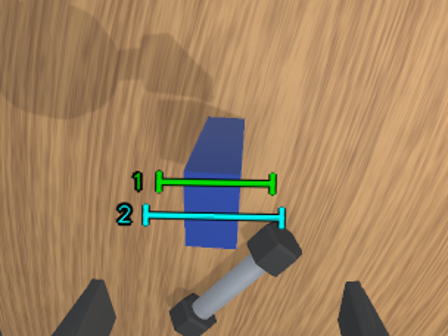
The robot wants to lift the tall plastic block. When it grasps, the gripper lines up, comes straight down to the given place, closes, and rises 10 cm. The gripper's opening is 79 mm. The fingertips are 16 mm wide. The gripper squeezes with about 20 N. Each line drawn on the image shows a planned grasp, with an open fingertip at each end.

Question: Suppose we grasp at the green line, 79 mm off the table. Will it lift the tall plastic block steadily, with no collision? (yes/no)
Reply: yes
